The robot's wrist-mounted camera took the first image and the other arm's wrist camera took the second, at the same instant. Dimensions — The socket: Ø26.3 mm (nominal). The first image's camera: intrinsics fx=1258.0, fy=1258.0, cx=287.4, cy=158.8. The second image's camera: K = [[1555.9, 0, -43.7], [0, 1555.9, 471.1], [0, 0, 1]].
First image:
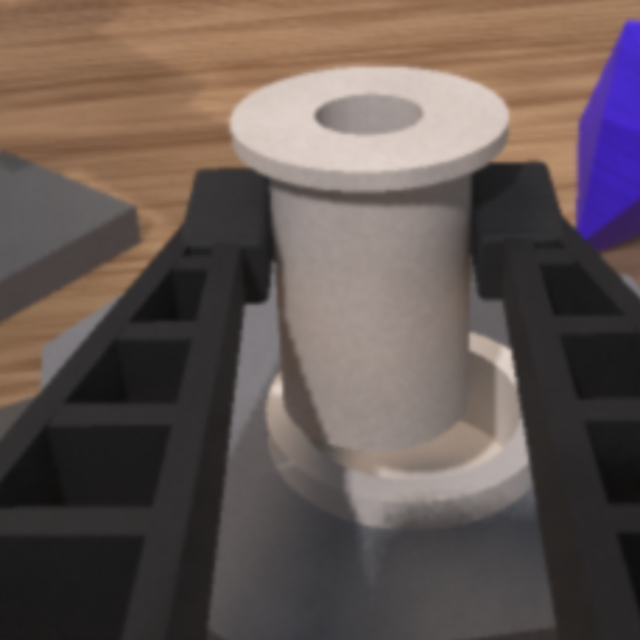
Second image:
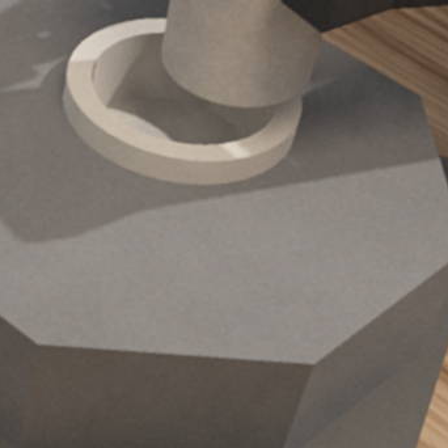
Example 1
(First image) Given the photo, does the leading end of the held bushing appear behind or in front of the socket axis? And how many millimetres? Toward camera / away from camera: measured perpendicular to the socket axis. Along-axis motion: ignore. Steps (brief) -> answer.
The first image: bottom at (375, 393), socket at (407, 403)
The second image: bottom at (236, 59), socket at (184, 86)
Let g be the gap along the axis, d the offset away from the first image's camera, and s the offset to the right in the first image
s ≈ -3.7 mm
In the first image it looks 1.0 mm out along the axis: 0.79 g + 0.62 d + 0.01 s = 1.0
In the second image it looks 4.9 mm out along the axis: 0.83 g - 0.4 d + 0.39 s = 4.9
Solving: g = 5.2 mm, d = -5.0 mm
So: in front, 5.0 mm

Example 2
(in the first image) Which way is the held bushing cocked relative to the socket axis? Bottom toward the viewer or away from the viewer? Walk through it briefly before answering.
If it were straight, the held bushing would be seen about 52° from end-on
It's seen about 55° from end-on
Its rear end leans 55 - 52 = 3° away from the viewer, so its bottom points toward the viewer
So: toward

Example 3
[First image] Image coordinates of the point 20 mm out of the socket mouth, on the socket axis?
(406, 257)

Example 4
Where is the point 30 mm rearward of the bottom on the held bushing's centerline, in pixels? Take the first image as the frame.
(369, 148)

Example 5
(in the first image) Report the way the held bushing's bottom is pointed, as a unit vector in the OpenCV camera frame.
[0.05, 0.91, 0.41]

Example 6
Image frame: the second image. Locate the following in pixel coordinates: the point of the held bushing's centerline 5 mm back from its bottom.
(243, 28)

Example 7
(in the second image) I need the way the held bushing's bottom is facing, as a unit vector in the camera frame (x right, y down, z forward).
[-0.04, 0.63, 0.78]

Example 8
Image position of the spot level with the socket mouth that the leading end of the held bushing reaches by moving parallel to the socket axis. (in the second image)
(228, 91)

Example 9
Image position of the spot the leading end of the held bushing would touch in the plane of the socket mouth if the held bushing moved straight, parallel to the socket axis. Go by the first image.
(376, 430)
